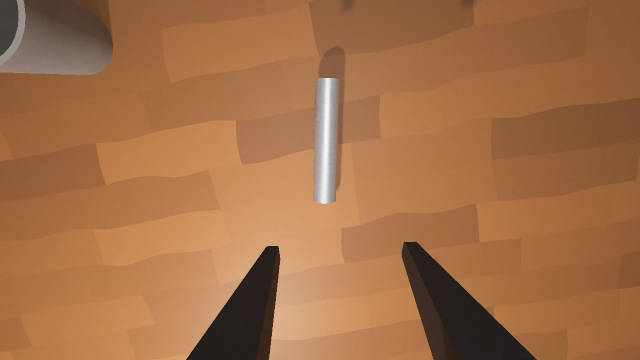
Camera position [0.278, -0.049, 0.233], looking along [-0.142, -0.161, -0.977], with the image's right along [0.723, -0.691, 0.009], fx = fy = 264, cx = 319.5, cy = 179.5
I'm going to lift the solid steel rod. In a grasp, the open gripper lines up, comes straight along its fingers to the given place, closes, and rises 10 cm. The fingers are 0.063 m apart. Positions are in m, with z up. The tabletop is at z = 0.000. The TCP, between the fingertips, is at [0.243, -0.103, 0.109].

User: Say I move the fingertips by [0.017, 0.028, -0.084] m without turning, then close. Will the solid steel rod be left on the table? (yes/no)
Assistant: yes

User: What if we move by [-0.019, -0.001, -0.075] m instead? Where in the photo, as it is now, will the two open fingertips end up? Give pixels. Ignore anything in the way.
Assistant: [277, 222] and [356, 220]

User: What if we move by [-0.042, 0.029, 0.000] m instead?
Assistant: [182, 266] and [304, 262]

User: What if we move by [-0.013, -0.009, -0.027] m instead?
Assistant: [281, 255] and [382, 251]

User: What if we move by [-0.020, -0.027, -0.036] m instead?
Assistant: [294, 272] and [388, 269]
